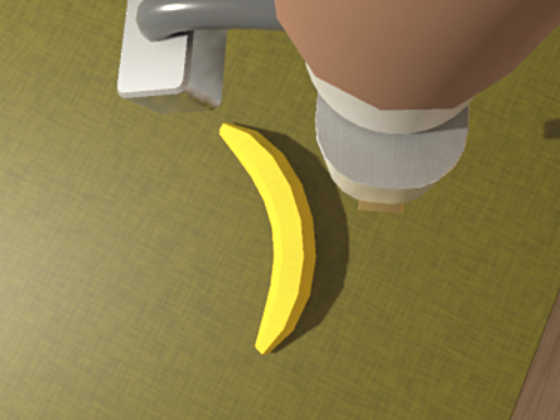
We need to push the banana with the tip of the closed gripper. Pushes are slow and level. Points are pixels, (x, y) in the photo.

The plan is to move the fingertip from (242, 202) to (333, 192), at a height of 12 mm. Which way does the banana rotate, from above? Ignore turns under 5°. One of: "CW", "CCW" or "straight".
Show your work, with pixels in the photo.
In the photo, it goes mostly right.
The center of mass is at (279, 226).
The push's line passes above the center of mass.
Pushing right, above the center of mass, turns it clockwise.
Answer: CW
